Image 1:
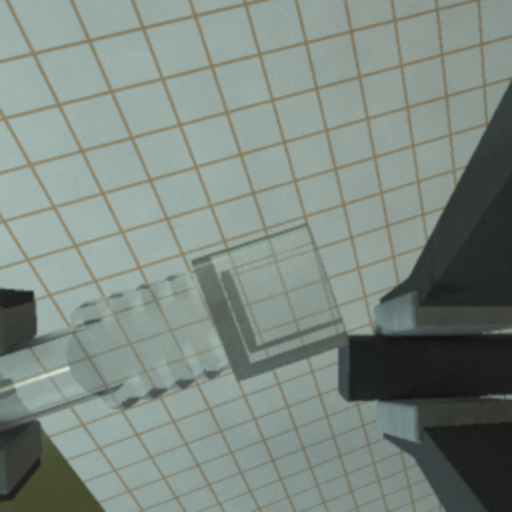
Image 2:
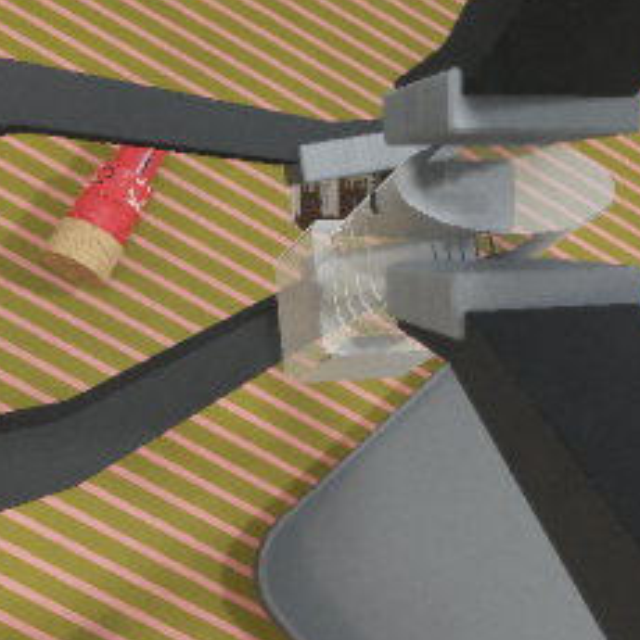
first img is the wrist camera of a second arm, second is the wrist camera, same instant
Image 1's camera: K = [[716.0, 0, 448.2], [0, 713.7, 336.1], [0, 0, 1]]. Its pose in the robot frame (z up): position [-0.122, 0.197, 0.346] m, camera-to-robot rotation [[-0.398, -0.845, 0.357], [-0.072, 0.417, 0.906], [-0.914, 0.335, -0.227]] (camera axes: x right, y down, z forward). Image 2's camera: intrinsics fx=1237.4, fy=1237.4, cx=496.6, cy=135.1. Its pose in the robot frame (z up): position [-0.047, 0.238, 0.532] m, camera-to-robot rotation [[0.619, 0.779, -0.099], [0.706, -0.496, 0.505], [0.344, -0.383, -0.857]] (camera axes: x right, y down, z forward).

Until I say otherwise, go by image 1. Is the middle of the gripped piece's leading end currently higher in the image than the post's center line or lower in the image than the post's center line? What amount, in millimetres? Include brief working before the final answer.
Leading end at (328, 281), post at (343, 367)
Gap along the axis ≈ 7.7 mm
Pushed straight on, it lands at (371, 281)
Its miss has a component of 85.0 px toward the top of the picture
Scale that way ≈ 4.96 px/mm
Offset = 85.0 / 4.96 = 17.1 mm
Answer: higher, 17.1 mm

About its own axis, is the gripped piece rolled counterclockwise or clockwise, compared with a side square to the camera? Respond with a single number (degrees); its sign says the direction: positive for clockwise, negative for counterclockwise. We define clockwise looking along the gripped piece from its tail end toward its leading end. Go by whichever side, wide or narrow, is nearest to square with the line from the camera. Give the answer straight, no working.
3

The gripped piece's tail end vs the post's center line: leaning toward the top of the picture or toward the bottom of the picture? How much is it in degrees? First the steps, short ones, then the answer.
Leading end at (328, 281)
50 mm back along its center line: (46, 374)
If it were straight, that would be at (7, 277)
The difference has a component of 96.9 px toward the bottom of the picture
At about 6.13 px/mm, that's 96.9 / 6.13 = 15.8 mm
Its tail end leans asin(15.8 / 50) = 18° that way, so its leading end points toward the top of the picture
Answer: down, 18°

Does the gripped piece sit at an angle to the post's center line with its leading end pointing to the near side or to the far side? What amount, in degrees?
near side, 11°

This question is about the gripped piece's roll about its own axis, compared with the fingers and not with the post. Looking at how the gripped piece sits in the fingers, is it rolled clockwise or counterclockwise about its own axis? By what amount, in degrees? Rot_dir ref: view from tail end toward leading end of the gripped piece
clockwise, 2°

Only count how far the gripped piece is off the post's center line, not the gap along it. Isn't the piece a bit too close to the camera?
Yes
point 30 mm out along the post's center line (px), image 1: (199, 371)
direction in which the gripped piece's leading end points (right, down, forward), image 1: [0.94, -0.33, 0.12]
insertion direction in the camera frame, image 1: [0.95, -0.01, 0.32]
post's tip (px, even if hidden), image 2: (479, 196)
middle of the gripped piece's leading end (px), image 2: (339, 317)
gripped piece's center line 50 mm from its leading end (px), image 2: (466, 219)
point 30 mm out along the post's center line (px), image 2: (539, 195)
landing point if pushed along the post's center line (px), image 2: (330, 314)

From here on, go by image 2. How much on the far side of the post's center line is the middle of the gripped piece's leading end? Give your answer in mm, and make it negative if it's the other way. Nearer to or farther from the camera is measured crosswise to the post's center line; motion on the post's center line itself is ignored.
-24.3

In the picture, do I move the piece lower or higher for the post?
Move it higher in the picture.

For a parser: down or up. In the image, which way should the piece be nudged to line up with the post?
up
